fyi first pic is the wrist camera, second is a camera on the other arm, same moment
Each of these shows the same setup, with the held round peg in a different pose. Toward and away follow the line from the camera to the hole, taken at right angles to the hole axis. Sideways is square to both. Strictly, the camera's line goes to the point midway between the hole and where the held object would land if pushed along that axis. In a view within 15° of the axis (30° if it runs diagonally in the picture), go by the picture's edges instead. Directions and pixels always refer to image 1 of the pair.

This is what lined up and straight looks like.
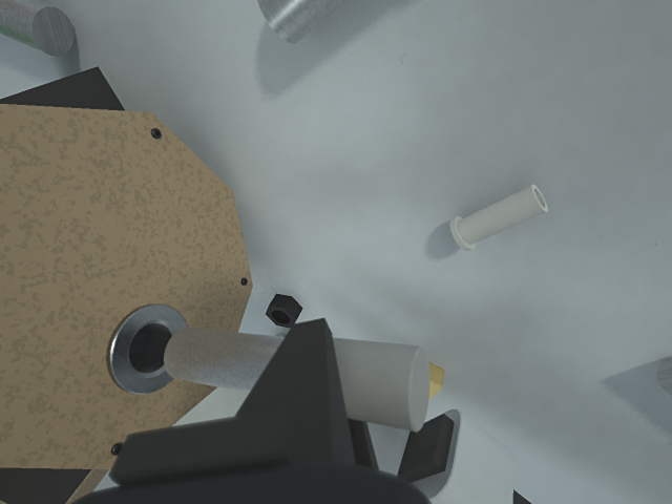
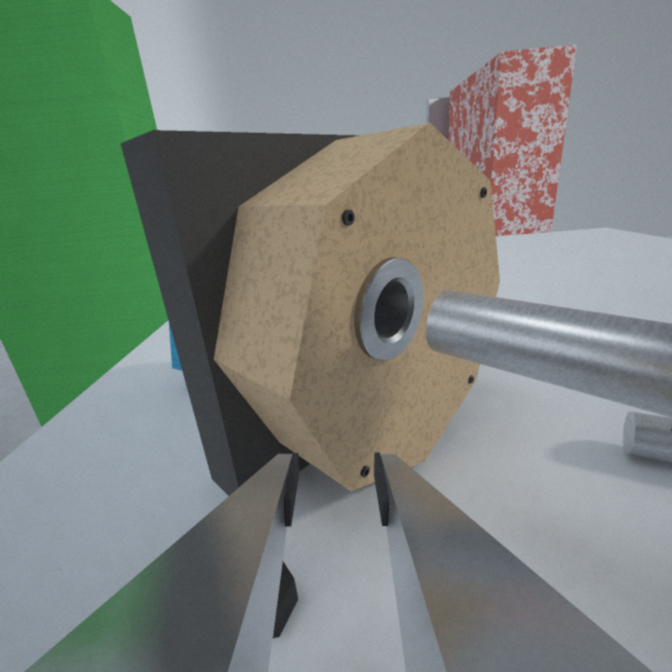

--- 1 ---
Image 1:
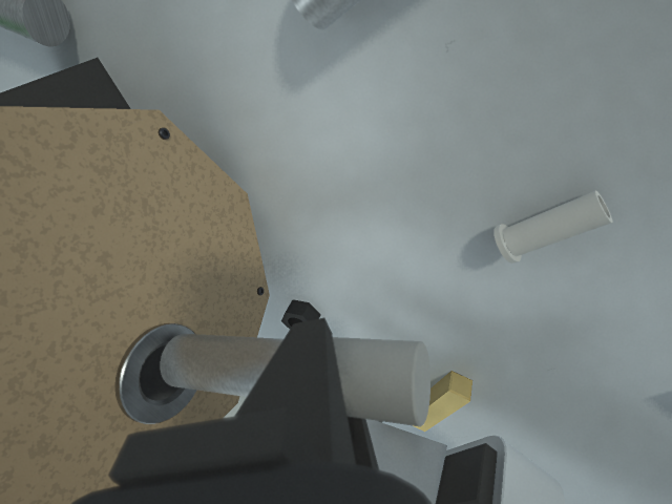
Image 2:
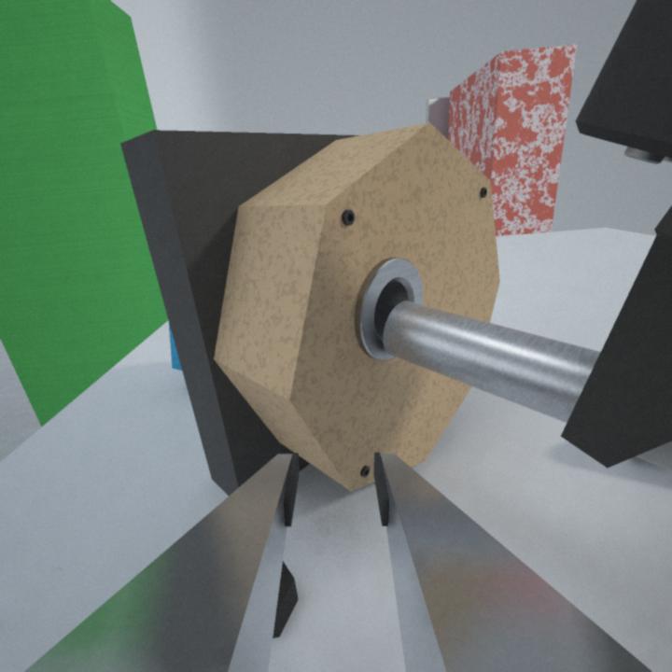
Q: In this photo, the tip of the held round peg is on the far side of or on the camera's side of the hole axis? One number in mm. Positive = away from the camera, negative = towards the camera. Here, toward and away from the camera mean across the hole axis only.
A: +3
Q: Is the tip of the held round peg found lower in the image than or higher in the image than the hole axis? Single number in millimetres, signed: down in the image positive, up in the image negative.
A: -5
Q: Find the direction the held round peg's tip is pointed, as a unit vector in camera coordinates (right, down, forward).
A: [-0.91, 0.05, 0.42]

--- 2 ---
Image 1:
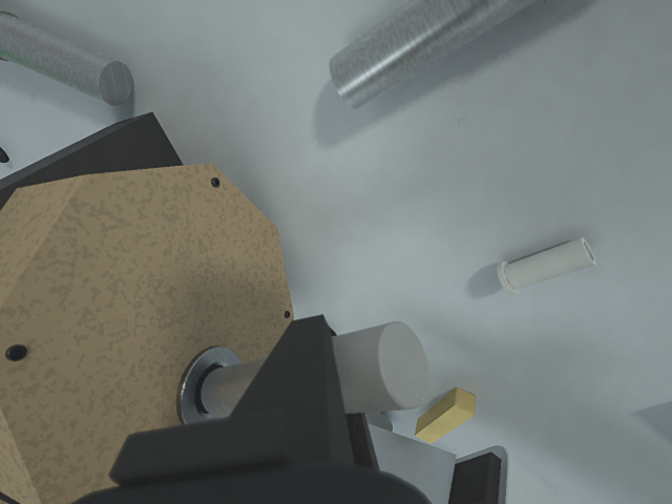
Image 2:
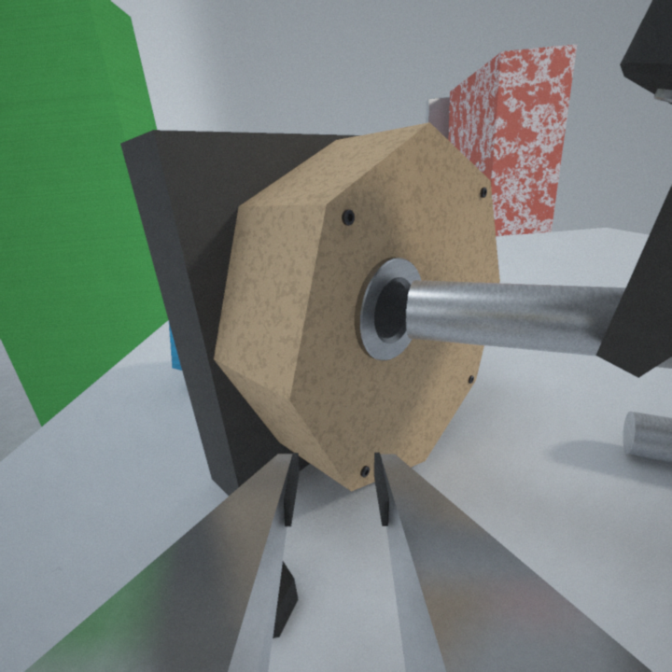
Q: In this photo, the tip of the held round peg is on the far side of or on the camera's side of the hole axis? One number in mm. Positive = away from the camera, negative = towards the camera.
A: -2
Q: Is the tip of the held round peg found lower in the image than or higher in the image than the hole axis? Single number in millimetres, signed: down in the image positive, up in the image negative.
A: 0
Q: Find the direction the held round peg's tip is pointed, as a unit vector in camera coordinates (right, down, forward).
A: [-0.72, 0.32, 0.62]

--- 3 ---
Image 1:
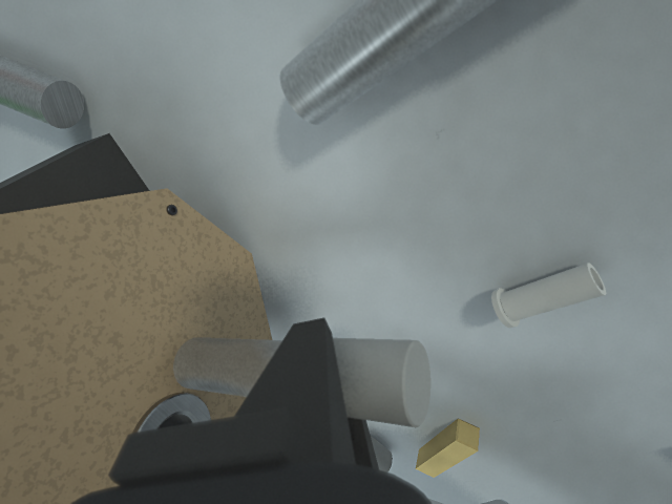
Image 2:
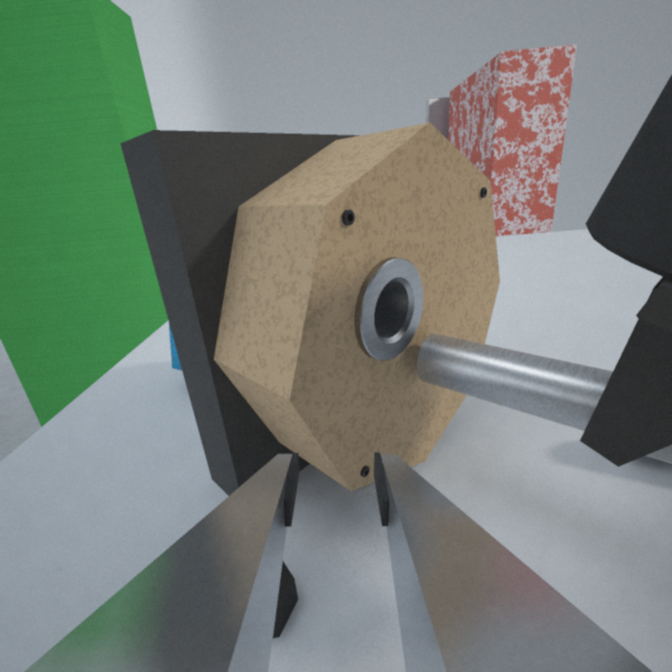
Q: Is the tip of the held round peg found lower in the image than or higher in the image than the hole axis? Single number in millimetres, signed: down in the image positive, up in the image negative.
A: -27
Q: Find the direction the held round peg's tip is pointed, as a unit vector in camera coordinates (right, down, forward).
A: [-0.86, 0.10, 0.51]

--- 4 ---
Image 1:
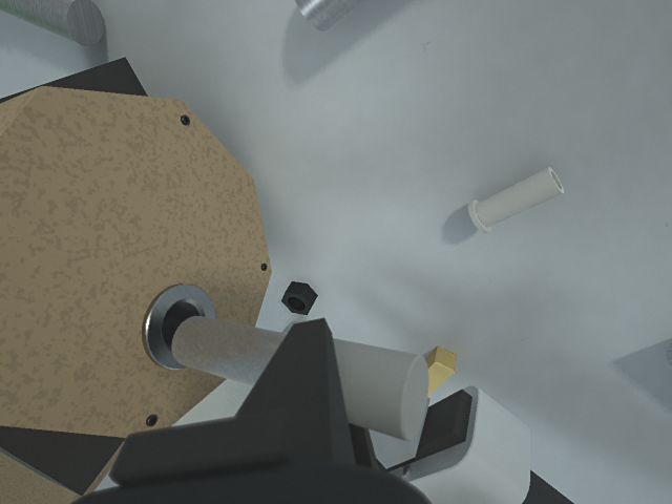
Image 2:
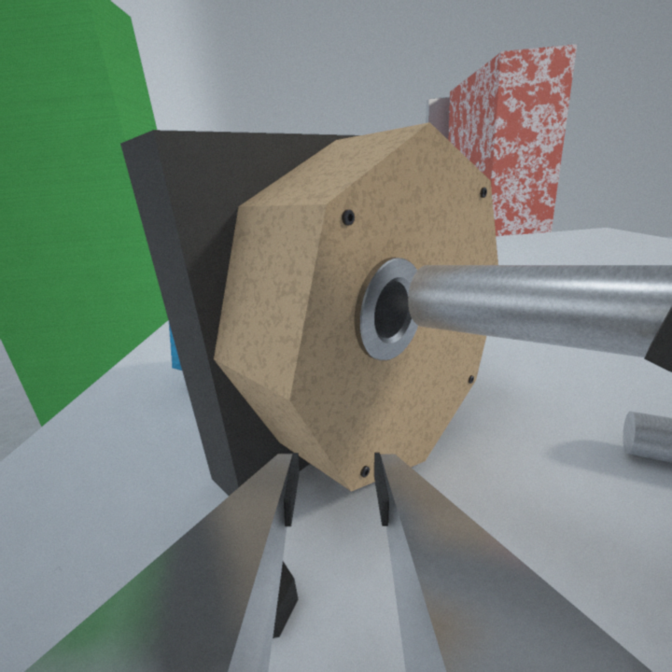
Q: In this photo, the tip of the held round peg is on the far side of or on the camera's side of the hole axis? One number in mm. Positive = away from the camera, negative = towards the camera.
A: -4
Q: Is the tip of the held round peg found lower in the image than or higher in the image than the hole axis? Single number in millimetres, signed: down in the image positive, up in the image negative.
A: +5
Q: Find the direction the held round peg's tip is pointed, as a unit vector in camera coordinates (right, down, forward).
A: [-0.86, -0.04, 0.51]

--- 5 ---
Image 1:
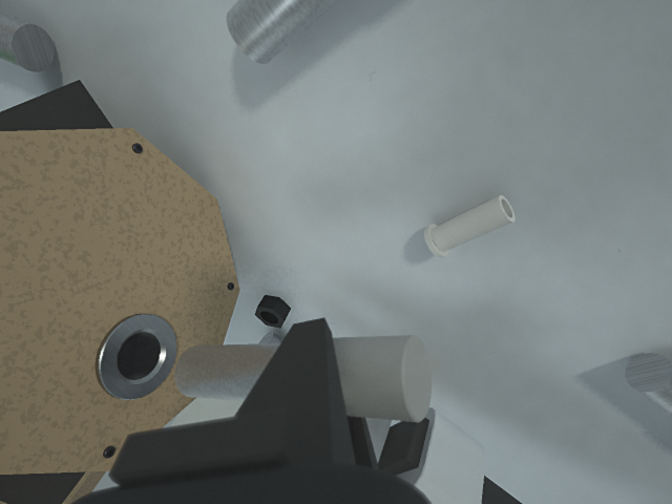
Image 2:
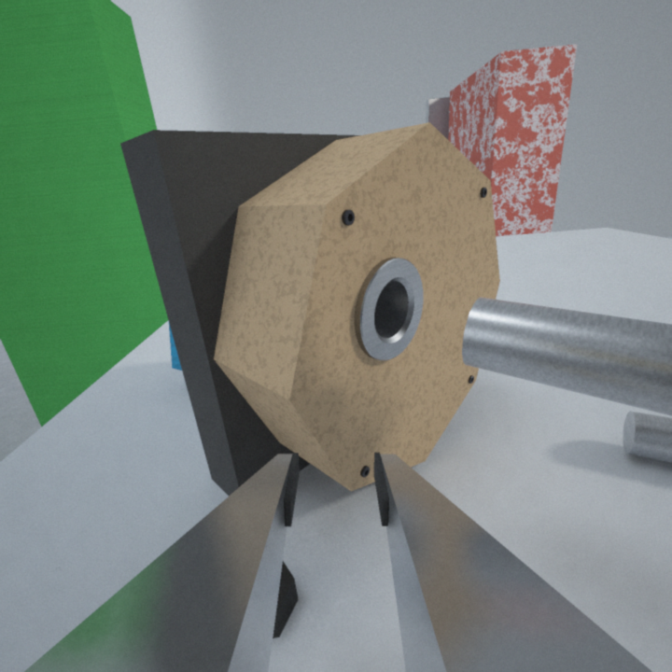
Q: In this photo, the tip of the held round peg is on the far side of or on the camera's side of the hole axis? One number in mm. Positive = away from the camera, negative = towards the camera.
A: +3
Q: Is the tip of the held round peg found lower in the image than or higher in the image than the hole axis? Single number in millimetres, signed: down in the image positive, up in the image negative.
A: +2
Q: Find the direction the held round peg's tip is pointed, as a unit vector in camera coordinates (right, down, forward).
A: [-0.85, 0.15, 0.50]
